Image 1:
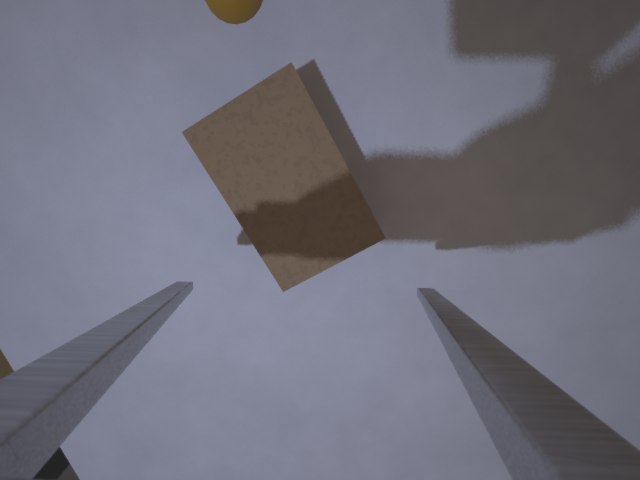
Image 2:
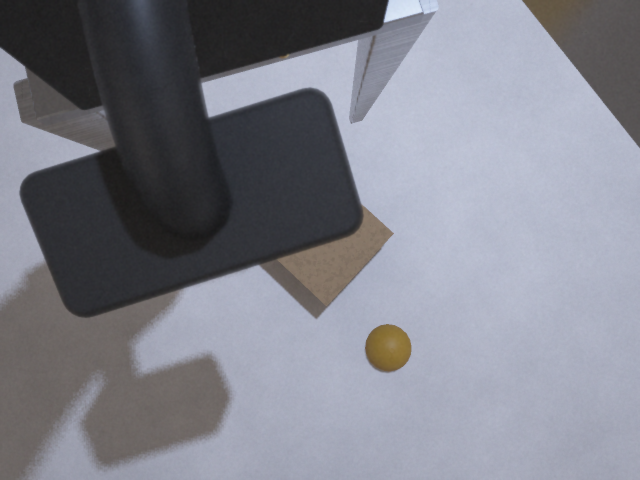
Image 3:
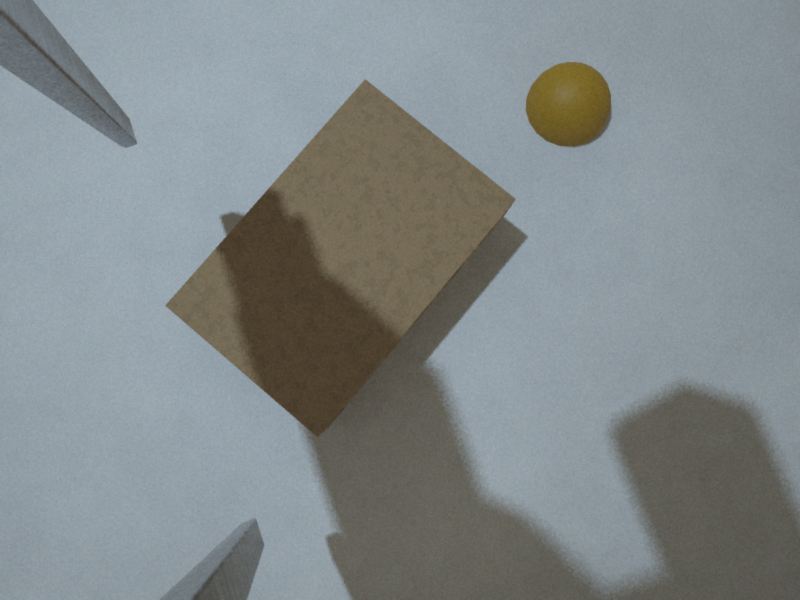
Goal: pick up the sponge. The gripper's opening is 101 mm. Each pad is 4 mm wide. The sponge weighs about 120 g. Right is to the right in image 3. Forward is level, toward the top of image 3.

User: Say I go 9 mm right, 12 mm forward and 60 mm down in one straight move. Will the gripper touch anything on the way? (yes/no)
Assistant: yes
